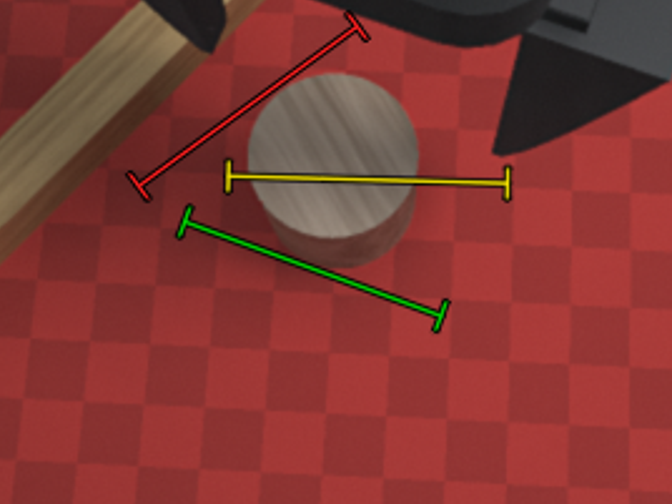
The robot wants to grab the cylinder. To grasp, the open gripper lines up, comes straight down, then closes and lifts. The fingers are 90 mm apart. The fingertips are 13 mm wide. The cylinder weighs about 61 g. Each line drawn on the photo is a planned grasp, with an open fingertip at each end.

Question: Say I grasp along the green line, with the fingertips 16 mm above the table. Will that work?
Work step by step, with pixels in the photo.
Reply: Open fingertips: (184, 221) and (440, 315)
Way in: clear.
The fingers overlap it by 32 mm from their tips.
They meet a corner or a slope.
That's too steep for friction to hold.
Answer: No
